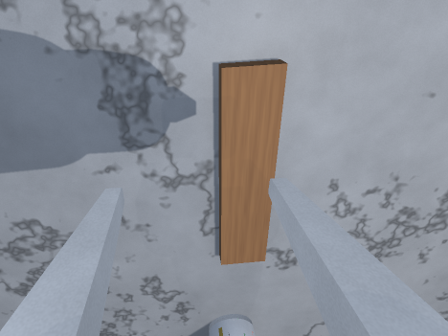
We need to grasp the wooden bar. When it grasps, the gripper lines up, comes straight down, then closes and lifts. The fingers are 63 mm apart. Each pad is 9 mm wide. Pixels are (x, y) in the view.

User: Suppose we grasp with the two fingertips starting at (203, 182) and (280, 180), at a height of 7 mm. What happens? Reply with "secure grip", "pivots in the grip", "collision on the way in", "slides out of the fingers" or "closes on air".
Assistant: secure grip
